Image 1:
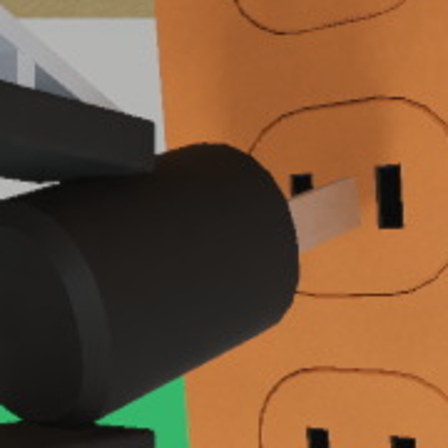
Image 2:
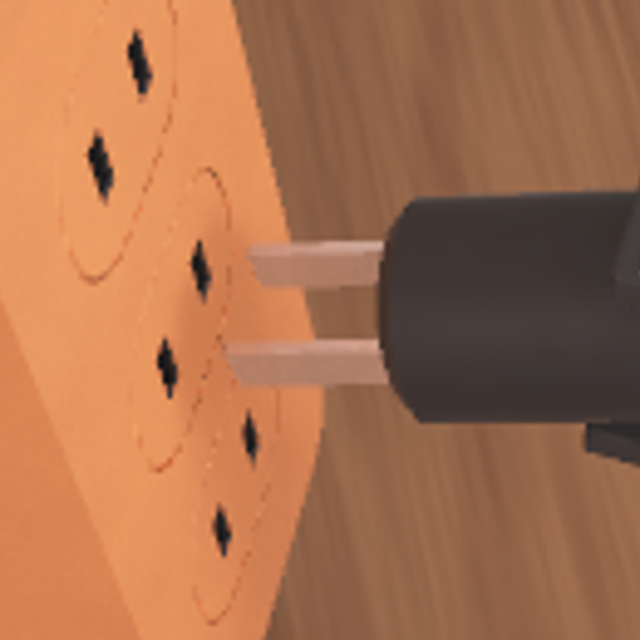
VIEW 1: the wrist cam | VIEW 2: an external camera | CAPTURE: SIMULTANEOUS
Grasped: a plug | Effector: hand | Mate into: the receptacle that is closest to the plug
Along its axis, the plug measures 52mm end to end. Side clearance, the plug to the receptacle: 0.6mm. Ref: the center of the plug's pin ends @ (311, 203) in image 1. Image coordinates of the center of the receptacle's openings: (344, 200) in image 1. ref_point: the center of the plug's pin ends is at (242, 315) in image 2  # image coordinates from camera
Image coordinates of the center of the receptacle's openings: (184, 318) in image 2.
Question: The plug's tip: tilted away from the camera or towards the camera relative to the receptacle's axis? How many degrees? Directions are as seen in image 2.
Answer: away, 6°

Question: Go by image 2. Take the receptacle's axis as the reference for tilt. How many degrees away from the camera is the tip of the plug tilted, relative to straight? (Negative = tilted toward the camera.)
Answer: 6°

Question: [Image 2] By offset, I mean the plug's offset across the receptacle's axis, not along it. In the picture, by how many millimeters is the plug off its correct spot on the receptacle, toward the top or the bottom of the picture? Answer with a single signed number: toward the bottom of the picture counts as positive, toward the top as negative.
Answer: -1.2 mm

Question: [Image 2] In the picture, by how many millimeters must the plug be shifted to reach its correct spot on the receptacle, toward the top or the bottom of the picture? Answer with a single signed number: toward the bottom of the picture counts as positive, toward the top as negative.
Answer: +1.2 mm

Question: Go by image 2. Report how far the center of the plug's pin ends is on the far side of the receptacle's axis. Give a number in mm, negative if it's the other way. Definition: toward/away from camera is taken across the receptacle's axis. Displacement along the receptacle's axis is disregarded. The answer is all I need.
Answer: 0.8
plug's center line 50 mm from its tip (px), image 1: (28, 318)
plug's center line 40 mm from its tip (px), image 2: (602, 305)
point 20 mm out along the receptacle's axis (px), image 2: (362, 344)
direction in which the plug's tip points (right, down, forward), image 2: [-0.96, 0.05, 0.28]
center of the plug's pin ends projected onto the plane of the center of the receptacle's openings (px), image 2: (188, 307)
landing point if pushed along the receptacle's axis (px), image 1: (334, 200)
